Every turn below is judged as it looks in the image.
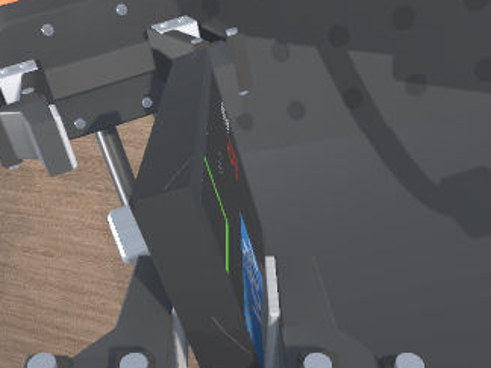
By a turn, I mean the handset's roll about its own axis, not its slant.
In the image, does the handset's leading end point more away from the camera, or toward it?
away

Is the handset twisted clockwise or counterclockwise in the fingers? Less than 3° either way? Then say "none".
counterclockwise

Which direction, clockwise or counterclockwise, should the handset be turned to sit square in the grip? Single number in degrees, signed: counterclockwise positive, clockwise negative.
-17
